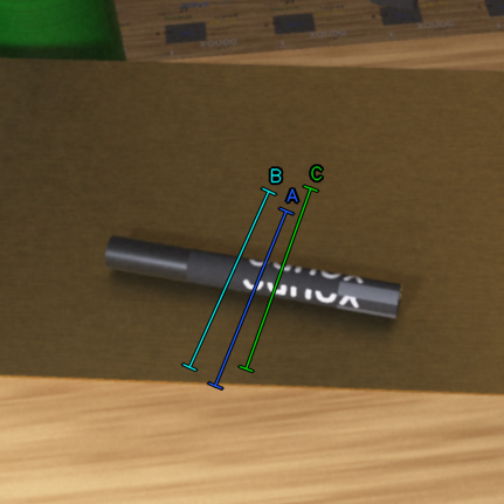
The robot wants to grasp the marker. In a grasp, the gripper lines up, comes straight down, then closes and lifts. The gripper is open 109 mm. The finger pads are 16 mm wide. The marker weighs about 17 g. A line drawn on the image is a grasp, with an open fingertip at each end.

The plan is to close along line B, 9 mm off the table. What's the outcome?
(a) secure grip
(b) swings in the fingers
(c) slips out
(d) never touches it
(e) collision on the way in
a
